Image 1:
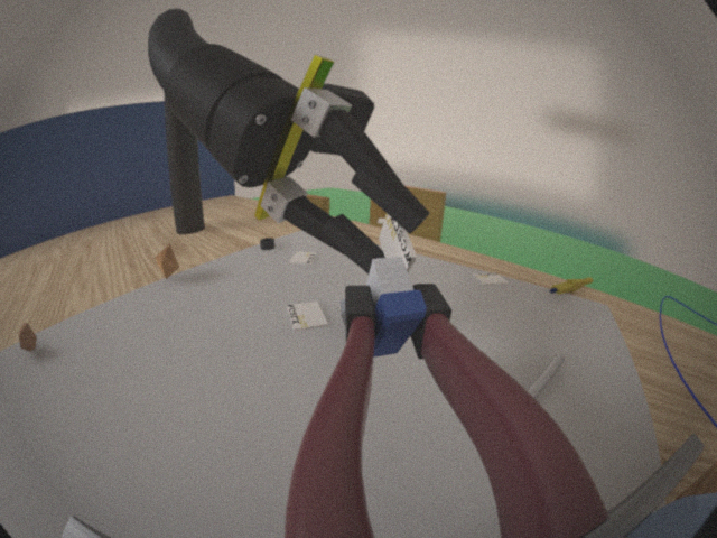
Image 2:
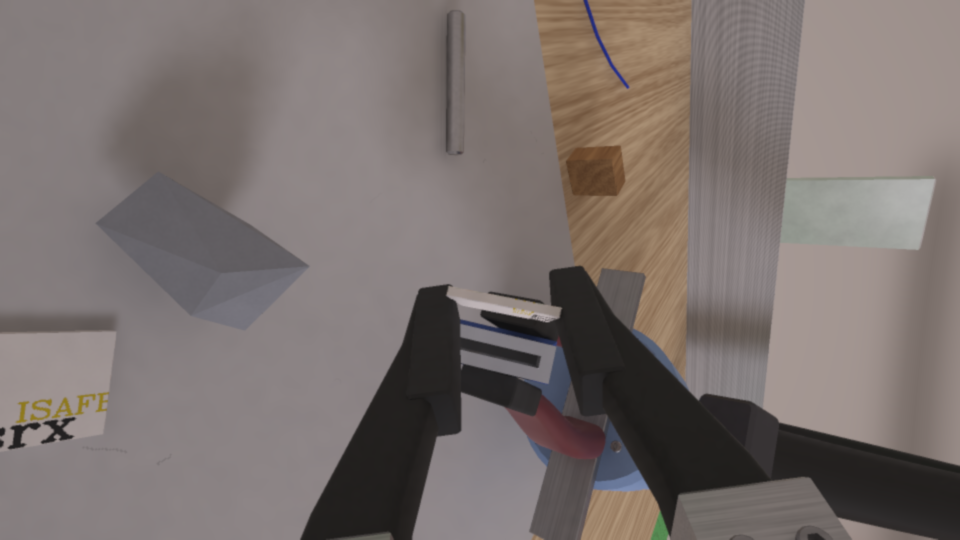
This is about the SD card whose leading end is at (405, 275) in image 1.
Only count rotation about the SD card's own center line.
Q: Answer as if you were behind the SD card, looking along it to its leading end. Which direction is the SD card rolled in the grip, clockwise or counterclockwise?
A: Clockwise
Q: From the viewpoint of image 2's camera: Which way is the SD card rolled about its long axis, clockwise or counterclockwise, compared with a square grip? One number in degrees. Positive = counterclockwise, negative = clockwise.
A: -18.9
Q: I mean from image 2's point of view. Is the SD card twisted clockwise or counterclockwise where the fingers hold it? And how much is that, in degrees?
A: 18.9 deg clockwise
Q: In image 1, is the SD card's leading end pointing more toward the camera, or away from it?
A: Toward
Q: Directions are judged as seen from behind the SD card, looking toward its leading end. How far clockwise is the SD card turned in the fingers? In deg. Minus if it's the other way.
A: +18.9
